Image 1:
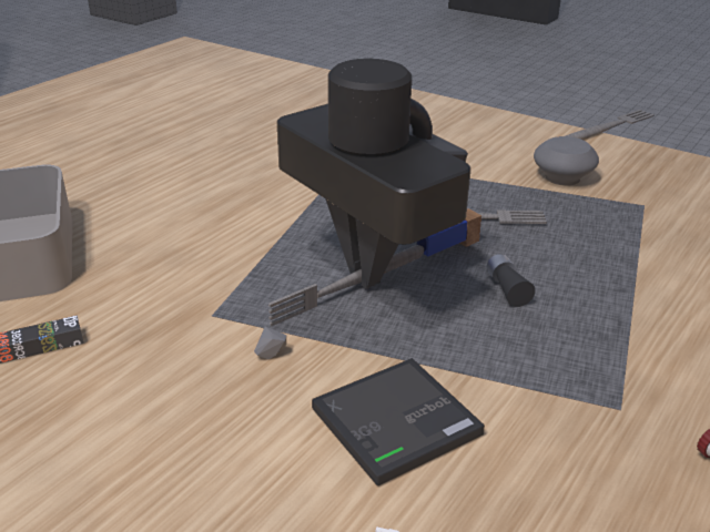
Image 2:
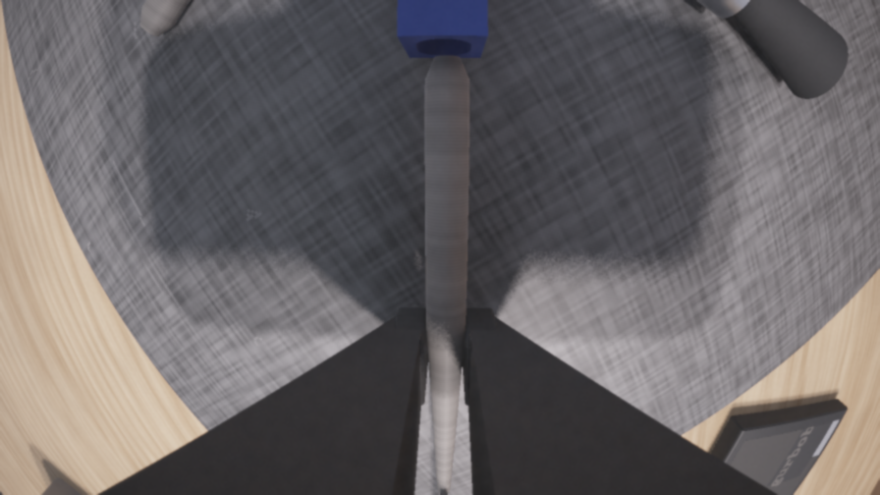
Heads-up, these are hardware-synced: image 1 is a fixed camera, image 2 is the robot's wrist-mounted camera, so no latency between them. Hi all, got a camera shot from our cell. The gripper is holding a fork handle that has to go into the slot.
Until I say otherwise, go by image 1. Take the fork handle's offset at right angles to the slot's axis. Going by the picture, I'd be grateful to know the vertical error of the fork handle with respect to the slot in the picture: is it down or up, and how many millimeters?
Down, 3.9 mm
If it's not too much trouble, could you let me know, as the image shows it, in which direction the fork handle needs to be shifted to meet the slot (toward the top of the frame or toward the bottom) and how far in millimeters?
Toward the top of the frame, 3.9 mm
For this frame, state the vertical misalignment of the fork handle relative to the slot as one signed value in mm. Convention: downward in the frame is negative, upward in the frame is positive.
-3.9 mm
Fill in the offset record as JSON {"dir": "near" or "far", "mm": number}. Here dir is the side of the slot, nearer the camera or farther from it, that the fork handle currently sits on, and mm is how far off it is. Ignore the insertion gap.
{"dir": "far", "mm": 2.7}
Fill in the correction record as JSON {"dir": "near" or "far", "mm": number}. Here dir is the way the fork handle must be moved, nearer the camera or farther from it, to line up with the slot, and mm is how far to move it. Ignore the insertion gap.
{"dir": "near", "mm": 2.7}
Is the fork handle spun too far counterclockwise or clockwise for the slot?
Clockwise
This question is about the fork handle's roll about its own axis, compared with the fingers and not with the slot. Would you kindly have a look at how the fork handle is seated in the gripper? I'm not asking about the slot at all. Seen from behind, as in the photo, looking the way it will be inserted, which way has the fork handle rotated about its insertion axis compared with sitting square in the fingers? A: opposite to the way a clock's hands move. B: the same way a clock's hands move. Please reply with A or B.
B
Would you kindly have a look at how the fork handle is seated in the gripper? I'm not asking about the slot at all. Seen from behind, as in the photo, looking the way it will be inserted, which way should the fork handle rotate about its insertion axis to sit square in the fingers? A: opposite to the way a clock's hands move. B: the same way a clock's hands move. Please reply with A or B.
A
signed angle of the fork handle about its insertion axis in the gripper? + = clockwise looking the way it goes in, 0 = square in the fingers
+2°
